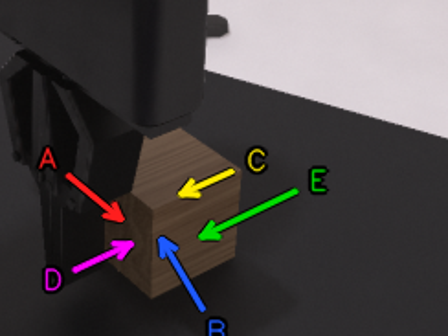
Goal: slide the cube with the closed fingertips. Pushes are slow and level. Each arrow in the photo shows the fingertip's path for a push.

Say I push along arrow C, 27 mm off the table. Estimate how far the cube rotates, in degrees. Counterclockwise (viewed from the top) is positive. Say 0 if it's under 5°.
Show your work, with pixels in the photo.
The push goes from (231, 171) to (181, 194).
In the photo, it goes mostly left.
The center of mass is at (161, 207). Projected to the push's height, it's at (161, 201).
The push's line passes through the center of mass.
Pushing left, through the center of mass, slides it with almost no turn.
Answer: 0
